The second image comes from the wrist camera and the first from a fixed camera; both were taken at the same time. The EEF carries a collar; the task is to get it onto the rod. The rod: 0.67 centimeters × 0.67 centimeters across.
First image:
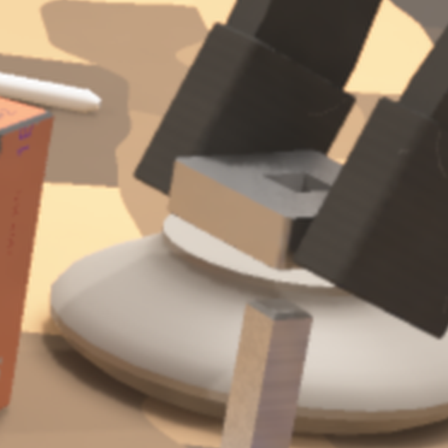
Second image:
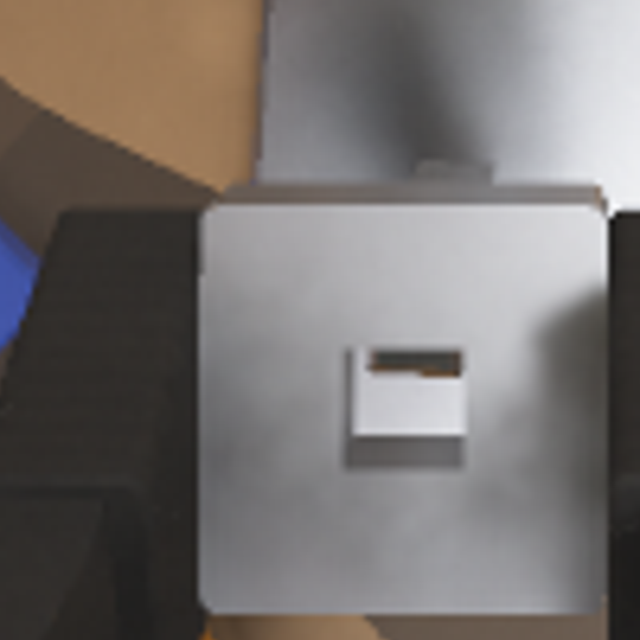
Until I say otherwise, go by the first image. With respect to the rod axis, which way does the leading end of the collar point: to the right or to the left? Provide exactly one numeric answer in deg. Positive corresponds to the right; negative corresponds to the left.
0

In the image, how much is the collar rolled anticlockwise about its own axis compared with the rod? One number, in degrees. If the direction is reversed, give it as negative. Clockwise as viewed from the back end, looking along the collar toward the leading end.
4
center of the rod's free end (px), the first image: [280, 305]
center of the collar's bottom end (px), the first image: [291, 235]
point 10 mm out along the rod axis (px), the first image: [292, 237]
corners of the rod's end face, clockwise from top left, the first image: [254, 300], [284, 298], [306, 311], [275, 313]
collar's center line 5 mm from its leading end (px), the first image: [297, 200]
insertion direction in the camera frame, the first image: [-0.12, 0.94, 0.32]
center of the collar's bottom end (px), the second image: [413, 375]
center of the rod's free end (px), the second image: [416, 330]
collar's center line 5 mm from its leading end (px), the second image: [406, 397]
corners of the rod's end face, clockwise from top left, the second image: [381, 290], [456, 295], [451, 370], [376, 365]
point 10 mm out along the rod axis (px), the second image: [404, 371]
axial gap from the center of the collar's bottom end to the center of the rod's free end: 10.1 mm
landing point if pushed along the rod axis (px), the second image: [425, 333]
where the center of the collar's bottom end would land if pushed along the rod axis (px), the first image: [278, 304]
